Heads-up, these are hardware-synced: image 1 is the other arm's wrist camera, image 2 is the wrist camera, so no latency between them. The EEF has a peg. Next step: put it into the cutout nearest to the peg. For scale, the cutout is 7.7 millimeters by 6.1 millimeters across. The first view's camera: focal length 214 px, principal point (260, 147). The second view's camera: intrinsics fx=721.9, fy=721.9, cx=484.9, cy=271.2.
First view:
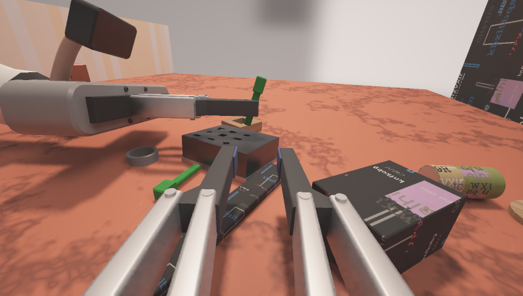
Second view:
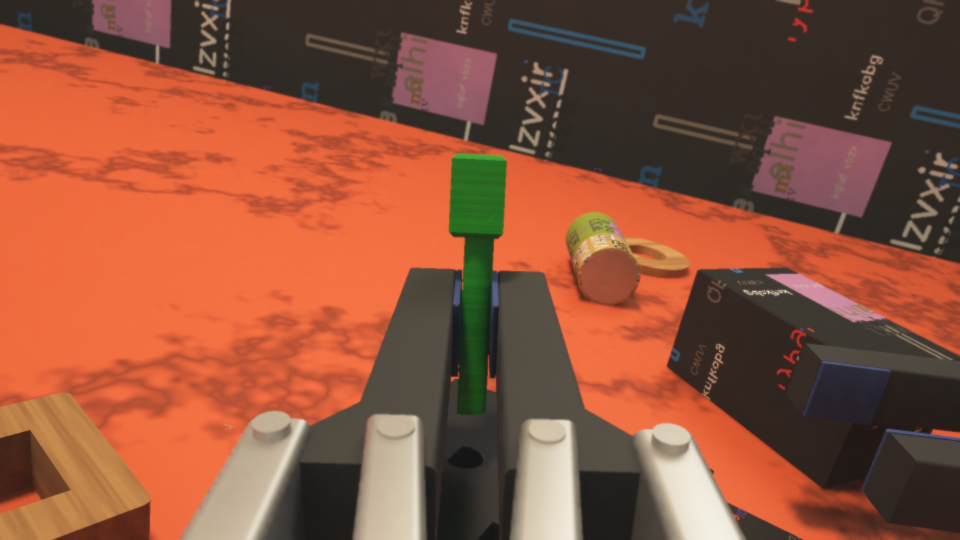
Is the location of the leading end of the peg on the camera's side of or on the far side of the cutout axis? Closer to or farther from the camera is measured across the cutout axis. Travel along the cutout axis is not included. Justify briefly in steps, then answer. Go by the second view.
The second view: leading end at (467, 409), cutout at (464, 457)
The first view: leading end at (247, 124), cutout at (247, 135)
Let g be the gap along the axis, d the offset away from the second view's camera, and s the offset to the right in the second view
s ≈ -0.5 mm
In the second view it looks 9.0 mm out along the axis: 0.83 g + 0.55 d = 9.0
In the first view it looks -0.6 mm across the axis (right is positive): 0.99 d - 0.1 s = -0.6
Solving: g = 11.3 mm, d = -0.7 mm
So: camera's side
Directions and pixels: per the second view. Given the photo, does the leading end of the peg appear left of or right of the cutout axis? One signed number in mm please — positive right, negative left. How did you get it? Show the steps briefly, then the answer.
Leading end at (467, 409), cutout at (464, 457)
Gap along the axis ≈ 11.2 mm
Pushed straight in, it lands at (461, 458)
Its miss has a component of 2.4 px left
Scale that way ≈ 4.92 px/mm
Offset = 2.4 / 4.92 = 0.5 mm
So: -0.5
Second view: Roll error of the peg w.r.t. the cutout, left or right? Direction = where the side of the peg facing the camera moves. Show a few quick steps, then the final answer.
Across its leading end, its midline runs from (453, 409) to (482, 410)
Matched to the cutout, that would run from (454, 407) to (480, 412)
So it's rolled about 28° right
So: right
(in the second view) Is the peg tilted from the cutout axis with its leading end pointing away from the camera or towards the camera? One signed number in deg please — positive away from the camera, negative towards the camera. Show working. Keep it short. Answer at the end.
If it were straight, the peg would be seen about 60° from end-on
It's seen about 74° from end-on
Its back end leans 74 - 60 = 14° away from the camera, so its leading end points towards the camera
So: -14
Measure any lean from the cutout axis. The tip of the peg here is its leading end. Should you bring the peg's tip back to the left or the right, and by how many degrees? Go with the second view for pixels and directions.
The left, 4°
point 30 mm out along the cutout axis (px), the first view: (248, 106)
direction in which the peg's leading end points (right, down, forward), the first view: [-0.32, 0.91, 0.27]
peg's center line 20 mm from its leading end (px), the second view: (472, 309)
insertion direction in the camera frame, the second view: [-0.11, 0.94, 0.32]
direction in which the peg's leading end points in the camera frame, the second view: [-0.05, 1.00, 0.09]
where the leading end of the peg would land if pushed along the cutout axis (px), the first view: (246, 134)
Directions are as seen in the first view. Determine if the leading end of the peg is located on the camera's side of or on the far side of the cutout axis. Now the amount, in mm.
0.5 mm to the far side
